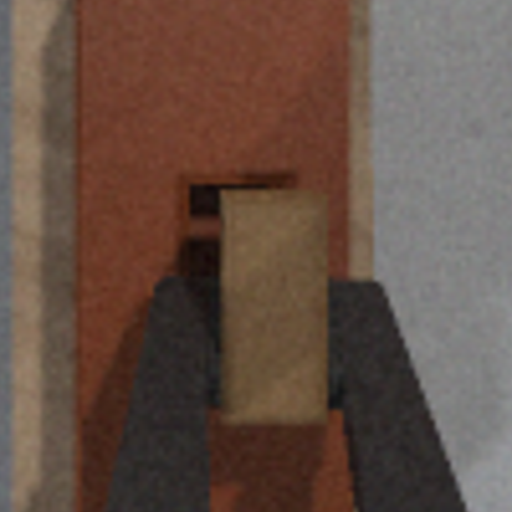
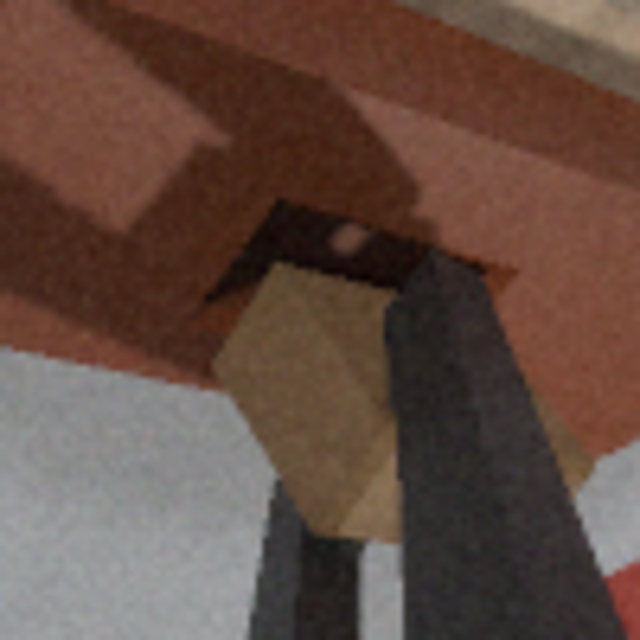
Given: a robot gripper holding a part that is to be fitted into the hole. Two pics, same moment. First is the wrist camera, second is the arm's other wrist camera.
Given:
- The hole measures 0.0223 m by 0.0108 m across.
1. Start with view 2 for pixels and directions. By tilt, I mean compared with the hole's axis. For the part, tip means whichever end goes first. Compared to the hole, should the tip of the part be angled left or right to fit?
Right.
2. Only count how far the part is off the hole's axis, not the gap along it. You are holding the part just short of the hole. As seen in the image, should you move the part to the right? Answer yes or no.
Yes
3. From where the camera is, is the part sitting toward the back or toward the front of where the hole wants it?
back
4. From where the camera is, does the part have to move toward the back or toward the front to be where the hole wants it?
front
